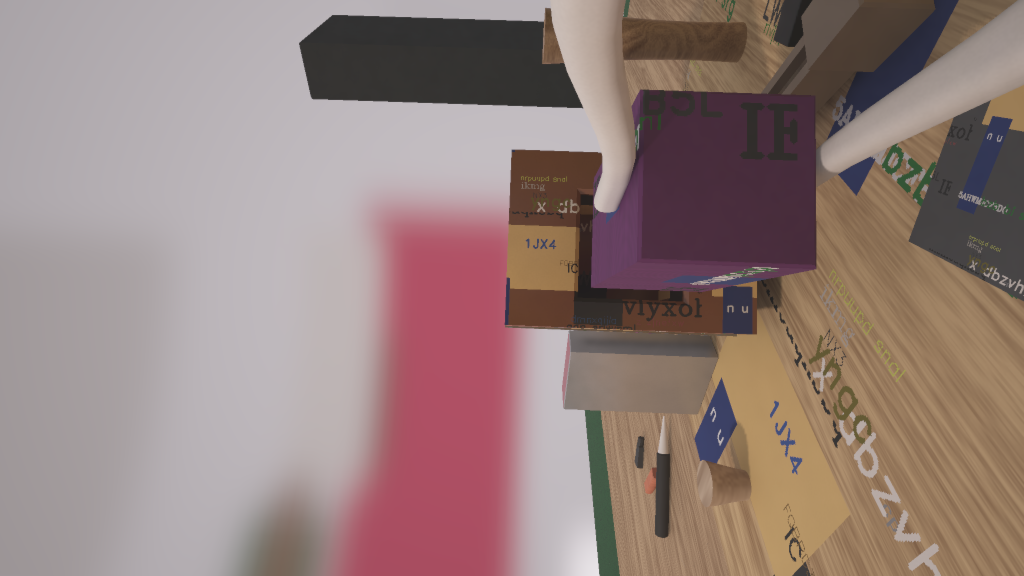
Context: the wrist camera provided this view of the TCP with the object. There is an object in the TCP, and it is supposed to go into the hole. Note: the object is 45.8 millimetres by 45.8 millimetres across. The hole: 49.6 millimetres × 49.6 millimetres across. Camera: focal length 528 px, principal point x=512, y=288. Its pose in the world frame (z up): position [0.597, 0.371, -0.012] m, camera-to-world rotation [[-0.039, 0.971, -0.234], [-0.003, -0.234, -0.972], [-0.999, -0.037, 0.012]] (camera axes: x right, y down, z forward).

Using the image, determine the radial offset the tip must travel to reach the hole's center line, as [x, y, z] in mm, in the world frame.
[0.4, -0.1, 0.0]
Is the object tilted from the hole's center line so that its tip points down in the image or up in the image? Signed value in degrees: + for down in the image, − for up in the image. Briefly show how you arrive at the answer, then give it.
Tip at x=647, y=235
50 mm back along its center line: x=685, y=207
If it were straight, that would be at x=685, y=207
The difference has a component of 0.1 px down in the image
At about 3.06 px/mm, that's 0.1 / 3.06 = 0.0 mm
Its back end leans asin(0.0 / 50) = 0° that way
=> 0
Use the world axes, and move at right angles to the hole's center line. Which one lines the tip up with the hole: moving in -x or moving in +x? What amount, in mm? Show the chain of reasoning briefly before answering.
Move right ≈ 0.0 mm, along [-0.04, 0.01, -1.00]
Move down in the image ≈ 0.4 mm, along [0.99, -0.16, -0.04]
x: 0.0 × -0.04 + 0.4 × 0.99 = 0.4 mm
=> +x, 0.4 mm
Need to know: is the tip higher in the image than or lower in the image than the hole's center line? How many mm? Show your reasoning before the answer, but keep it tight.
Tip at x=647, y=235, hole at x=632, y=246
Gap along the axis ≈ 28.0 mm
Pushed straight in, it lands at x=632, y=245
Its miss has a component of 0.9 px up in the image
Scale that way ≈ 2.11 px/mm
Offset = 0.9 / 2.11 = 0.4 mm
=> Higher, 0.4 mm
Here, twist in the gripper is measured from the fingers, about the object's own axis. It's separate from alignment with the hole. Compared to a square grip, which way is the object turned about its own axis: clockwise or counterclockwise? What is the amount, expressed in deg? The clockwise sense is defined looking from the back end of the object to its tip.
Clockwise, 2°
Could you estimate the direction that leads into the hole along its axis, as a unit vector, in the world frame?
[-0.16, -0.99, 0.00]
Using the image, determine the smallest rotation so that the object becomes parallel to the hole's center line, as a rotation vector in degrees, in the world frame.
[0, 0, 0]
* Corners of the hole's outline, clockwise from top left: x=581, y=192, x=686, y=196, x=684, y=301, x=578, y=297
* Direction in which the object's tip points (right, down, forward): [0.01, 0.08, 1.00]
